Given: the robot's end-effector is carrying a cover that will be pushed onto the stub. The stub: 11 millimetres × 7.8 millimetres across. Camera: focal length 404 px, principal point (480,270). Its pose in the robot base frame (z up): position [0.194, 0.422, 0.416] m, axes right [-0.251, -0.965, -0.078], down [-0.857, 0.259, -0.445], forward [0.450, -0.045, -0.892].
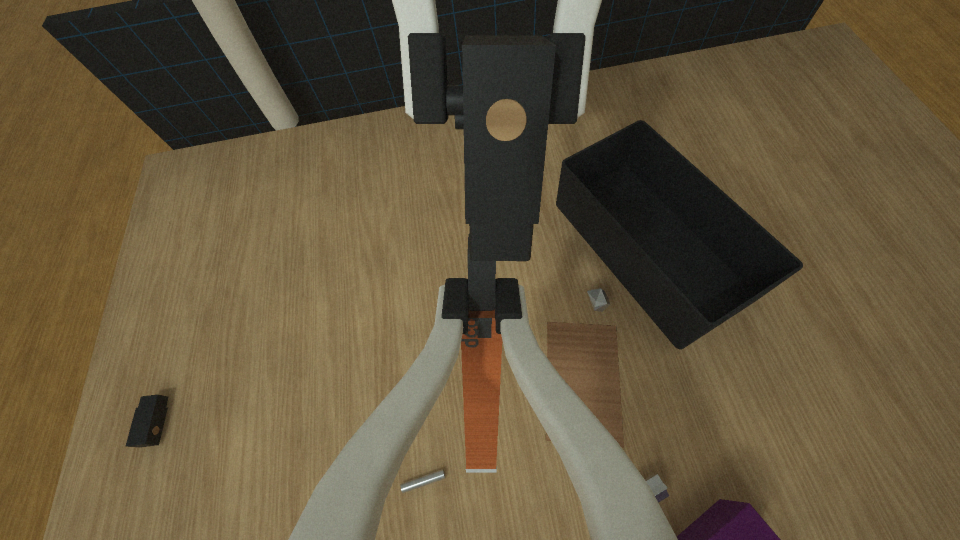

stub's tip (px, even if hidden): (481,240)
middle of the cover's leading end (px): (498,242)
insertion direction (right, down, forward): [0.00, 0.80, 0.61]
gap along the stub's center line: 3 mm
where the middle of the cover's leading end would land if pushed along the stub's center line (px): (498,250)
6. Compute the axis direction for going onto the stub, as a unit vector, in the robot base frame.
[-0.41, 0.18, -0.89]
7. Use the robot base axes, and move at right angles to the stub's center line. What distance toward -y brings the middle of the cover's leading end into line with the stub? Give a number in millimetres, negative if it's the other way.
-3
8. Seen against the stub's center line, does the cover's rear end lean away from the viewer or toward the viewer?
away
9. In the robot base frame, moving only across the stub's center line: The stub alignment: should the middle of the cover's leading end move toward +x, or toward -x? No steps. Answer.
+x
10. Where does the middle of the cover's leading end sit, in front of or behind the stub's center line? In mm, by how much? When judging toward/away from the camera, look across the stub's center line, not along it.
in front, 5 mm
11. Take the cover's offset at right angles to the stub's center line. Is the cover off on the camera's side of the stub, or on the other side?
the camera's side
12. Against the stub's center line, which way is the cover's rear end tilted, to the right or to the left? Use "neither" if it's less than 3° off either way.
neither
